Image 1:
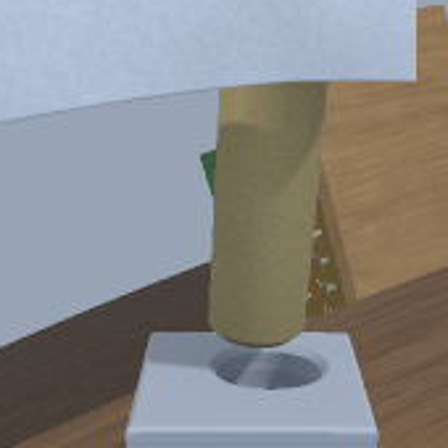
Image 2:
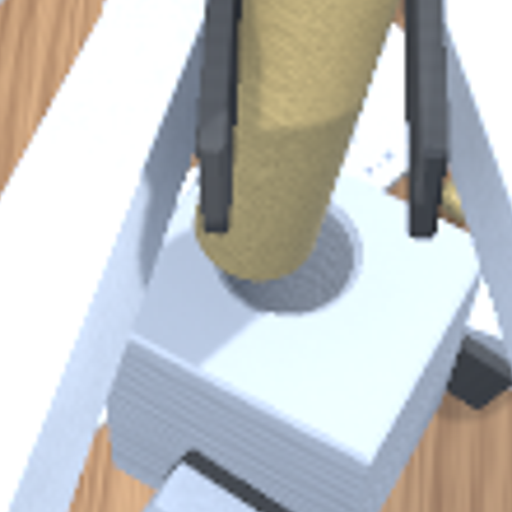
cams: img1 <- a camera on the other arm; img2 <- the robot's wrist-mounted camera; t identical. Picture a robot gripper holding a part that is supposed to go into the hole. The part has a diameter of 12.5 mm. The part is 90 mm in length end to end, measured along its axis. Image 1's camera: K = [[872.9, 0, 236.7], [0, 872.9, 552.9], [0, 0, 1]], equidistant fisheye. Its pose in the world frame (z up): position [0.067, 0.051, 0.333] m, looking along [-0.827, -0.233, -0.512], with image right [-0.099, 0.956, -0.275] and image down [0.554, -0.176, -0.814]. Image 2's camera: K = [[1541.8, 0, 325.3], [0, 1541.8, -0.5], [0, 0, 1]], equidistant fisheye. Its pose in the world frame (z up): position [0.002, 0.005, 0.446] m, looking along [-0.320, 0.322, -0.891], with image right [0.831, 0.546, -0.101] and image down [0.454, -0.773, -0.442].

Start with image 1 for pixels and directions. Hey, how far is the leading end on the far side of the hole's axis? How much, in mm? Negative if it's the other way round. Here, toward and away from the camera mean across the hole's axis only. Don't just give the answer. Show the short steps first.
Image 1: leading end at (255,331), hole at (269,365)
Image 2: leading end at (253,232), hole at (287,251)
Let g be the gap along the axis, d the offset away from image 1's camera, and s the offset to the right in image 1
s ≈ -1.8 mm
In image 1 it looks 4.5 mm out along the axis: 0.92 g + 0.39 d = 4.5
In image 2 it looks -3.6 mm across the axis (right is positive): -0.9 d + 0.43 s = -3.6
Solving: g = 3.6 mm, d = 3.1 mm
Answer: +3.1
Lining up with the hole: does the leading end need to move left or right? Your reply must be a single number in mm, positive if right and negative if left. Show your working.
Leading end at (255,331), hole at (269,365)
Gap along the axis ≈ 3.5 mm
Pushed straight in, it lands at (255,355)
Its miss has a component of 13.7 px left
Scale that way ≈ 7.57 px/mm
Offset = 13.7 / 7.57 = 1.8 mm
Answer: +1.8
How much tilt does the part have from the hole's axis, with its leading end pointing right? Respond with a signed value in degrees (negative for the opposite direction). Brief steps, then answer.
Leading end at (255,331)
30 mm back along its center line: (271,108)
If it were straight, that would be at (256,104)
The difference has a component of 14.9 px right
At about 8.43 px/mm, that's 14.9 / 8.43 = 1.8 mm
Its back end leans asin(1.8 / 30) = 3° that way, so its leading end points left
Answer: -3
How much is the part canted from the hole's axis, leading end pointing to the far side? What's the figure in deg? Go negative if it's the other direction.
+5
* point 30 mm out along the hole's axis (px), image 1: (271,136)
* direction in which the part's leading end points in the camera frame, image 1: [-0.05, 0.76, 0.65]
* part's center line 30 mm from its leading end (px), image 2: (303,55)
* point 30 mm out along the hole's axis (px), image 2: (305,81)
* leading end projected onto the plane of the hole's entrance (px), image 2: (252,249)
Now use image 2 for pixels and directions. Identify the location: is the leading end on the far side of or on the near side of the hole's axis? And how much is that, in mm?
near side, 0.2 mm
